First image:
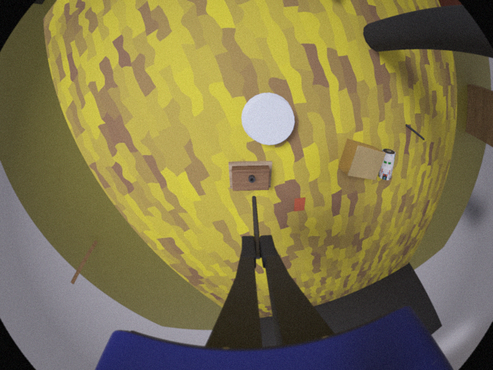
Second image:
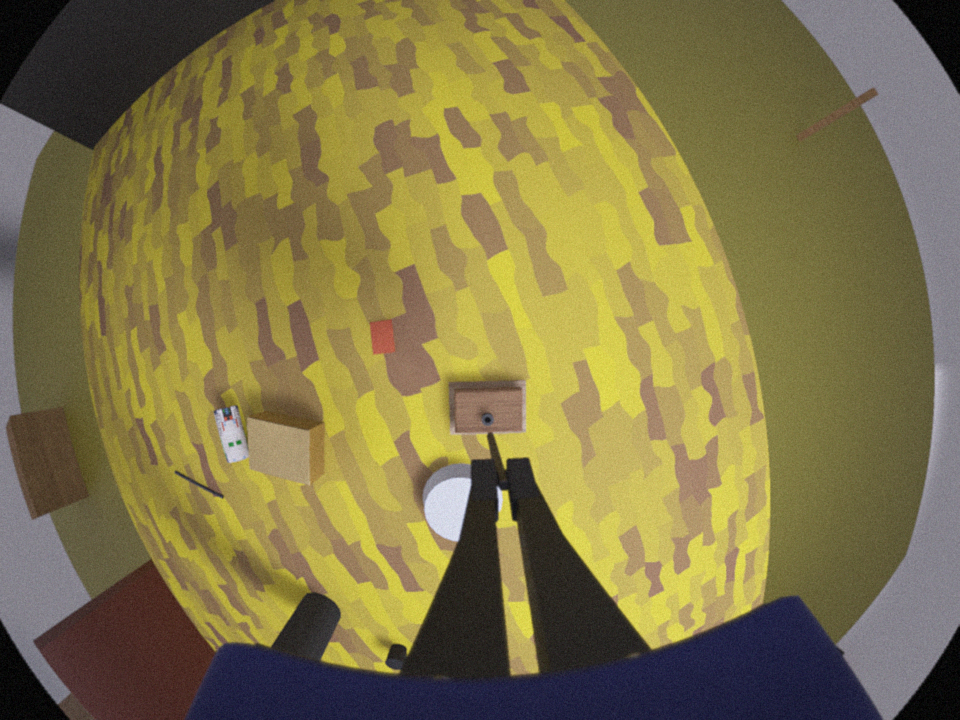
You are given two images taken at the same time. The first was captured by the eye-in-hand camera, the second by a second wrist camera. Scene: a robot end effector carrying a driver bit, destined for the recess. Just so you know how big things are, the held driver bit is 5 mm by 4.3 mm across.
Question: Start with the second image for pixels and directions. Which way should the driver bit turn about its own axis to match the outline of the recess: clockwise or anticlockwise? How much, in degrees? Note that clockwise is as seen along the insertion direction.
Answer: Can't tell exactly from this view: somewhere between 26° clockwise and 9° anticlockwise. I'd look again from closer, or from another side.

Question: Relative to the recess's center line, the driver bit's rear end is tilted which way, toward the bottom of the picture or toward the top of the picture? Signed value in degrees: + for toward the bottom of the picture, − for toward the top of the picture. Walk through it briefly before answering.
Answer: Leading end at (490, 435)
50 mm back along its center line: (497, 460)
If it were straight, that would be at (495, 461)
The difference has a component of 0.6 px toward the top of the picture
At about 1.98 px/mm, that's 0.6 / 1.98 = 0.3 mm
Its rear end leans asin(0.3 / 50) = 0° that way
=> 0

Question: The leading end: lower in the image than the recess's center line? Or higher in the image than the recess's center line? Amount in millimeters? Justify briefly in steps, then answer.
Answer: Leading end at (490, 435), recess at (487, 420)
Gap along the axis ≈ 41.3 mm
Pushed straight in, it lands at (487, 421)
Its miss has a component of 1.4 px toward the bottom of the picture
Scale that way ≈ 1.33 px/mm
Offset = 1.4 / 1.33 = 1.1 mm
=> 1.1 mm lower

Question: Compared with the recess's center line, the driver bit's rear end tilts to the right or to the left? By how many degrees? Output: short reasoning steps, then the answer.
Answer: Leading end at (490, 435)
50 mm back along its center line: (497, 460)
If it were straight, that would be at (495, 461)
The difference has a component of 1.9 px to the right
At about 2.12 px/mm, that's 1.9 / 2.12 = 0.9 mm
Its rear end leans asin(0.9 / 50) = 1° that way, so its leading end points to the left
=> 1° right
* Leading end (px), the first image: (253, 197)
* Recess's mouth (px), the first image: (251, 179)
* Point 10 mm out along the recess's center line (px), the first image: (252, 183)
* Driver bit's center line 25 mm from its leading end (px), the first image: (255, 211)
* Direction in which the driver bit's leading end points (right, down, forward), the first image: [-0.01, -0.52, 0.85]
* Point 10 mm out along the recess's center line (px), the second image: (488, 422)
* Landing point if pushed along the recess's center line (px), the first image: (252, 179)

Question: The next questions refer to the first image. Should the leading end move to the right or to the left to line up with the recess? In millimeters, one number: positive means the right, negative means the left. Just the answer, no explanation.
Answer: -0.2
